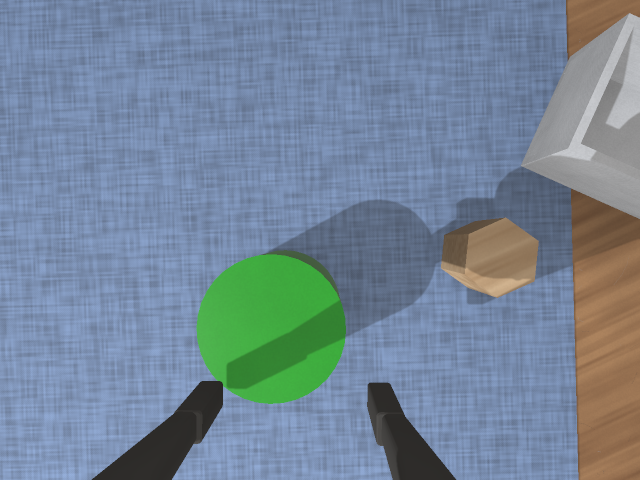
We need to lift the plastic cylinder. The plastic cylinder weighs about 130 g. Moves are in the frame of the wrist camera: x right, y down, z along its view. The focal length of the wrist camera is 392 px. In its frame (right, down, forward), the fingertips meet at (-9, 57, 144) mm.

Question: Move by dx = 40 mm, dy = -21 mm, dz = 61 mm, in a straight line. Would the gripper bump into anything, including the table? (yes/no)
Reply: yes

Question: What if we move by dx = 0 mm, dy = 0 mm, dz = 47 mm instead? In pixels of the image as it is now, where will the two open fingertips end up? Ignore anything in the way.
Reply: (247, 356) and (355, 357)

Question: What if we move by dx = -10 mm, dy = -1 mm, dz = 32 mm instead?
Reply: (218, 364) and (336, 365)

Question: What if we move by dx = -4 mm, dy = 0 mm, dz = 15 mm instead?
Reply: (223, 379) and (353, 381)
